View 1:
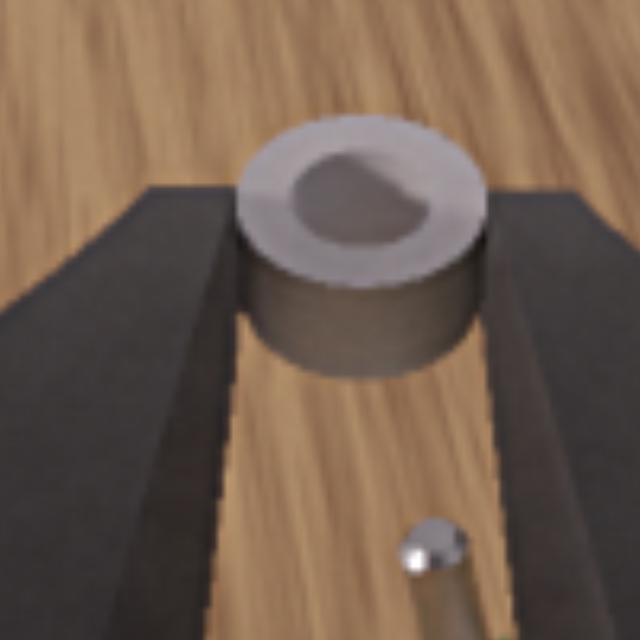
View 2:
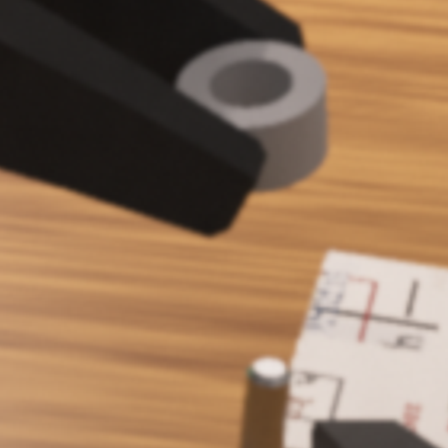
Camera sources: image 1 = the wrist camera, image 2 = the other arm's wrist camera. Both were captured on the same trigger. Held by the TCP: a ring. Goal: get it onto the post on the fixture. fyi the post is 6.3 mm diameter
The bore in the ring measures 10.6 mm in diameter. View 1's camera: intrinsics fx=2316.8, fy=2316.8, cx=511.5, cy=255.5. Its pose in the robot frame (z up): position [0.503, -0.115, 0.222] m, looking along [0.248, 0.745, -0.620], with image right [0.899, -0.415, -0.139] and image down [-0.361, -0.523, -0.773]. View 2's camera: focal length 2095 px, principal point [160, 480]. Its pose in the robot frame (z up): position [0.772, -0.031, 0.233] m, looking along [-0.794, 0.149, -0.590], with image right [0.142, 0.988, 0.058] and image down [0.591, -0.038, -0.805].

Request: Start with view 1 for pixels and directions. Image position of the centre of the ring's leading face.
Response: [361, 294]
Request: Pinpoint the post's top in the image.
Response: [431, 536]
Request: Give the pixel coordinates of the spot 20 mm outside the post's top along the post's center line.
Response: [392, 366]
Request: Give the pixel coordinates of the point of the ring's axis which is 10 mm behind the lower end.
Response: [361, 200]
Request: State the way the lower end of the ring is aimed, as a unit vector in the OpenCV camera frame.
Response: [-0.05, 0.71, 0.70]
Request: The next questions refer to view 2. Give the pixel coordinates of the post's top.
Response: [269, 367]
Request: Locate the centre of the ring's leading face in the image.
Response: [256, 150]
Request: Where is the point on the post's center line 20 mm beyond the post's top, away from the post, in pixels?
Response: [283, 239]
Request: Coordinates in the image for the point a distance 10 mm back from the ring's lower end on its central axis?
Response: [251, 85]
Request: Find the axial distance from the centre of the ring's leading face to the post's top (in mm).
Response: 31.8 mm
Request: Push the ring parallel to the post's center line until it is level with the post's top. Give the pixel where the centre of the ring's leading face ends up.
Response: [236, 359]
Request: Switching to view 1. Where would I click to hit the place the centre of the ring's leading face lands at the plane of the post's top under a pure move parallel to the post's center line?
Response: [428, 576]
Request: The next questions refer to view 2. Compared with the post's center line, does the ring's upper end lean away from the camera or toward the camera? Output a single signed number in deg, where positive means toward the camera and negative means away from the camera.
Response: 9
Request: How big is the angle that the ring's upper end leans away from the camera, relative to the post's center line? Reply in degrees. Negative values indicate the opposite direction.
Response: -9
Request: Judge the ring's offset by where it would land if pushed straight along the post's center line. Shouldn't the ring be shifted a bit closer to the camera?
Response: Yes
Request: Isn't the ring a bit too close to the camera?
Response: No
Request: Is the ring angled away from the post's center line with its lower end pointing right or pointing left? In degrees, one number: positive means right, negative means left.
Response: 8
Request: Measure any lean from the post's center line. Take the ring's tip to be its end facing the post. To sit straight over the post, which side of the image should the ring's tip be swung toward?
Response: Left
